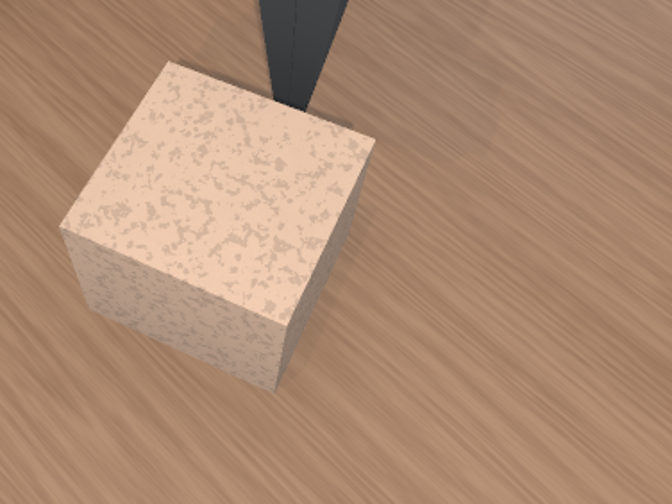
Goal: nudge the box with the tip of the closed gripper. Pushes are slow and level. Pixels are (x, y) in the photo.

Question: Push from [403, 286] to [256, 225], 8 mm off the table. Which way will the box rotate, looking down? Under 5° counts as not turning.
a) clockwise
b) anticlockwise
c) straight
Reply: b
